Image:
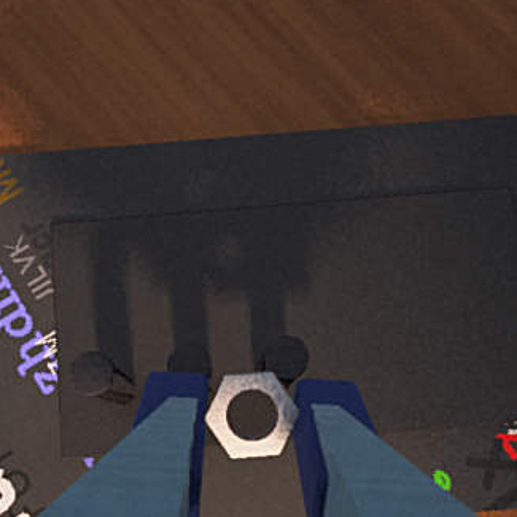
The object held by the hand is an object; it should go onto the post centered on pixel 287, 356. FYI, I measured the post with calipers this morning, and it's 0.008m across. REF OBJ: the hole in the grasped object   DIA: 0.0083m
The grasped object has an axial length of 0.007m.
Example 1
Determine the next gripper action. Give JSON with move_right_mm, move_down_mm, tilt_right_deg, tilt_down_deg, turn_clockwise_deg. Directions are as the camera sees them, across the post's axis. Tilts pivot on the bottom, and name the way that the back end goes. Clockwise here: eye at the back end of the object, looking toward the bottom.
{"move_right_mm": 6.6, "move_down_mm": -9.6, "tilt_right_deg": 1, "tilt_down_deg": -10, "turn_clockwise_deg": 0}
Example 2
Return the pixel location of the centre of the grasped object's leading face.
(250, 411)
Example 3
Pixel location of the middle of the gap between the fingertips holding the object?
(250, 403)
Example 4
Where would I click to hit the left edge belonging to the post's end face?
(265, 356)
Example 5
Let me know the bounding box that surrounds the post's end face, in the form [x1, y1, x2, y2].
[265, 335, 309, 378]
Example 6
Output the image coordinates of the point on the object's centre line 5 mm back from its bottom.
(251, 414)
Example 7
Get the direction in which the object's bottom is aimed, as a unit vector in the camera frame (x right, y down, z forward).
[0.01, -0.03, 1.00]
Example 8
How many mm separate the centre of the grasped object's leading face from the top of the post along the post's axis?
Unclear from nearly end-on: about 0 to 5 mm. A look from the side would help.
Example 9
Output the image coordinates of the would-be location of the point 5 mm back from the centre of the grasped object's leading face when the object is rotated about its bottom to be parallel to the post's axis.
(251, 409)
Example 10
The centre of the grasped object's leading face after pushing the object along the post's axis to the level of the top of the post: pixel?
(249, 412)
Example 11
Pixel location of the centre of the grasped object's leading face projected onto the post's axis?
(288, 354)
